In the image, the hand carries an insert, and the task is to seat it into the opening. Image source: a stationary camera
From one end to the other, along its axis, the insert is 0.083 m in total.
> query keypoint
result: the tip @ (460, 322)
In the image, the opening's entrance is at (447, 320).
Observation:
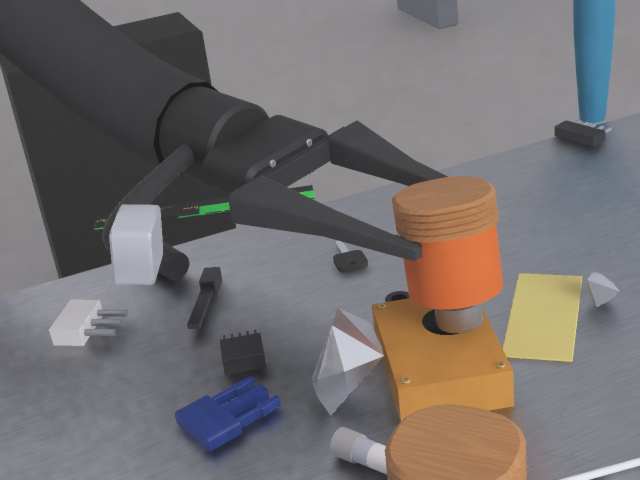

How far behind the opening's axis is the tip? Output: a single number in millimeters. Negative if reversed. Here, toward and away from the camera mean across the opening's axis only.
-8.1
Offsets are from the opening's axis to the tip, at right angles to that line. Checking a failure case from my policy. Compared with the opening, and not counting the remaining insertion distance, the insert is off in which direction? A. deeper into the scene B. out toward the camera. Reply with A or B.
B
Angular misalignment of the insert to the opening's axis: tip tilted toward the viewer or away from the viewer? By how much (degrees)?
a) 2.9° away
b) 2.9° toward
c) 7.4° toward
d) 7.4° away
c
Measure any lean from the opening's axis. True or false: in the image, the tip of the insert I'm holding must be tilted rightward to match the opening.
False
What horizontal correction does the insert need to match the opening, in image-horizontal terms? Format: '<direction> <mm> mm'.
left 7.2 mm
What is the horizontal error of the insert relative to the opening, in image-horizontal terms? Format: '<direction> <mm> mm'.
right 7.2 mm
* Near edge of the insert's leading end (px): (460, 332)
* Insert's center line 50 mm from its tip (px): (449, 245)
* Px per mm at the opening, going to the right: 1.7
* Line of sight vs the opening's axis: 56.3°
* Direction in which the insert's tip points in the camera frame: [0.17, 0.92, 0.35]
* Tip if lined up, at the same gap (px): (447, 315)
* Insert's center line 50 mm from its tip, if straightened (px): (456, 250)
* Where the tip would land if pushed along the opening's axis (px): (460, 327)
